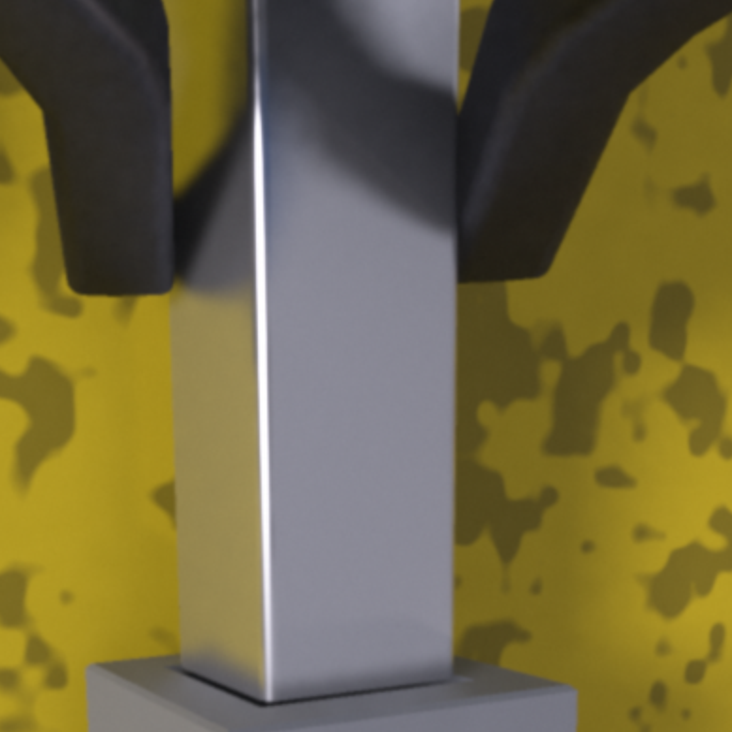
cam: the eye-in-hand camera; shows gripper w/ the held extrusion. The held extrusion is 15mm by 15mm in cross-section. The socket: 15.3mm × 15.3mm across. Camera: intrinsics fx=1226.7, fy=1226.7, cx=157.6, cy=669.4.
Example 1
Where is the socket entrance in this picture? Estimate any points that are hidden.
(311, 673)
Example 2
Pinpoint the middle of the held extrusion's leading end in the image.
(311, 671)
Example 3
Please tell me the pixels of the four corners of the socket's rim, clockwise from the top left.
(173, 666), (349, 647), (463, 679), (264, 705)
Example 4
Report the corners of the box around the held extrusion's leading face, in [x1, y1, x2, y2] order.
[176, 646, 460, 702]
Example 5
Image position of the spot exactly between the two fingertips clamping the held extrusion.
(303, 255)
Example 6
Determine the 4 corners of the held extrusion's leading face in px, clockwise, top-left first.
(176, 665), (348, 646), (460, 677), (266, 702)
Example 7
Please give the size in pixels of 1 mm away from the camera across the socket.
2.7
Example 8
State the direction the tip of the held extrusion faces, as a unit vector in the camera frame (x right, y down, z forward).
[0.04, 0.98, 0.19]
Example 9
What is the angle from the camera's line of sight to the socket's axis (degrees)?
79°
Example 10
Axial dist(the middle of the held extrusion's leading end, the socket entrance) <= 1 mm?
Yes
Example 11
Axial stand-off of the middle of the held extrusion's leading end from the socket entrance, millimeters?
0.2 mm
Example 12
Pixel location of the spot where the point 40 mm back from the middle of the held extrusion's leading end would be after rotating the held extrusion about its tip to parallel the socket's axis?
(304, 80)
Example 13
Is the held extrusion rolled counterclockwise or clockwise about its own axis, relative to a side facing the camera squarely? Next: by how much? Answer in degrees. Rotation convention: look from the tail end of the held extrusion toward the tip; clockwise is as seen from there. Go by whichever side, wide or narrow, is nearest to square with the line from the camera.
Counterclockwise, 29°
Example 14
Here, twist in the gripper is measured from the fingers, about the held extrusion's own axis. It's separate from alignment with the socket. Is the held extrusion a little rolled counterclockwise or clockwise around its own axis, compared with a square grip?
Counterclockwise
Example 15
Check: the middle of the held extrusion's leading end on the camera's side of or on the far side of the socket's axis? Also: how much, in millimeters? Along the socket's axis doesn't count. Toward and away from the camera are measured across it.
Camera's side, 0.1 mm
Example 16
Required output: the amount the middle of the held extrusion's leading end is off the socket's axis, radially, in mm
0.1 mm
